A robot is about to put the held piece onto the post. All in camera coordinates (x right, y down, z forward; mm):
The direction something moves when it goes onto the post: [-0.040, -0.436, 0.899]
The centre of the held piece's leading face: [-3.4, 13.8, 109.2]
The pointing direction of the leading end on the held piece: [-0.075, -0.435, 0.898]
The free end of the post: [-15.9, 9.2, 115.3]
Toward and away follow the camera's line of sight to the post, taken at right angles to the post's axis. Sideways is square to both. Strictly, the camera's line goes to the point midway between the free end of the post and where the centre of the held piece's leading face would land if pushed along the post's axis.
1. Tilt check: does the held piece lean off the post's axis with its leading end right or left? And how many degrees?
left, 2°
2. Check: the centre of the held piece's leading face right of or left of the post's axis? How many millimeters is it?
right, 12 mm
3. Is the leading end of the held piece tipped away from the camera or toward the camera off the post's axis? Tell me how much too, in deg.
0°
